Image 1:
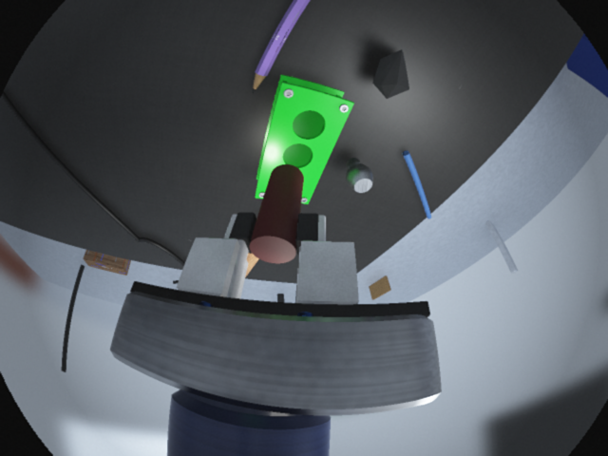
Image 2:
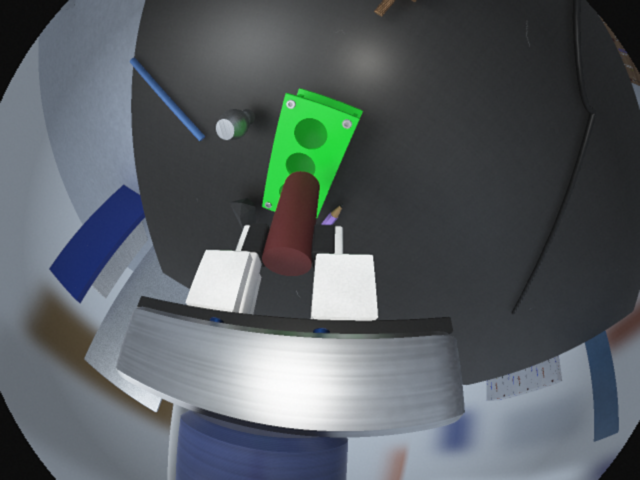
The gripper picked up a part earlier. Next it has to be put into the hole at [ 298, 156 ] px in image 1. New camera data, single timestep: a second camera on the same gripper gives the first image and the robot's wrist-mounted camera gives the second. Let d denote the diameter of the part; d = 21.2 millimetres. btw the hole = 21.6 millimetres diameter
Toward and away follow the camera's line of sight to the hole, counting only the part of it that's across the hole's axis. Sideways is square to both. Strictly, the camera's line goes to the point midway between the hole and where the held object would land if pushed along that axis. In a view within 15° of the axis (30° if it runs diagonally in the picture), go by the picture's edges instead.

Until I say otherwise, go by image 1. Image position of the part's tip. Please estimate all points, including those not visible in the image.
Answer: (287, 178)

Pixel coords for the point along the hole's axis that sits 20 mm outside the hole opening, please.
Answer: (300, 173)

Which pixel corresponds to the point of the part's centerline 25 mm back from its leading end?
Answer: (281, 205)

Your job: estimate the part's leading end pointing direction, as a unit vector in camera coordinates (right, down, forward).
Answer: [0.04, -0.77, 0.63]

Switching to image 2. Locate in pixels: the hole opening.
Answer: (300, 166)

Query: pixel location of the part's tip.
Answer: (302, 186)

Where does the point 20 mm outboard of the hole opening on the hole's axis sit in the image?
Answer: (290, 181)

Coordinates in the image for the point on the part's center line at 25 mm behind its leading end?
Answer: (295, 215)

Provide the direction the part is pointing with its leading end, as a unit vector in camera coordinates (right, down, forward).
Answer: [0.04, -0.77, 0.63]

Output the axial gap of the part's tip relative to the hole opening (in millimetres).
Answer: 24.3

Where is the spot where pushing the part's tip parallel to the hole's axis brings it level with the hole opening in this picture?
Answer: (313, 168)

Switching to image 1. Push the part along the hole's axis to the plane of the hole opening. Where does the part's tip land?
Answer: (285, 157)

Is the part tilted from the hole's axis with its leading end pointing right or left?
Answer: Right

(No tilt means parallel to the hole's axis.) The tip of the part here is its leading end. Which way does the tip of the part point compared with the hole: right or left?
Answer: Right

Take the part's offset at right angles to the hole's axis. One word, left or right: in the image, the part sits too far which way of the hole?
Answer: left

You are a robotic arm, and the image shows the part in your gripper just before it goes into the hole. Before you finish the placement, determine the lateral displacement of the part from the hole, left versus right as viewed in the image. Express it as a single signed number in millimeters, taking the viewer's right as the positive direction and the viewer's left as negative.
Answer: -9.0 mm

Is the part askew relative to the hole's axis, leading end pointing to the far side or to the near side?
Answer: Far side

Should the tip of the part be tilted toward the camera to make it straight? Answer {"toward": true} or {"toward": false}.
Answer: {"toward": true}
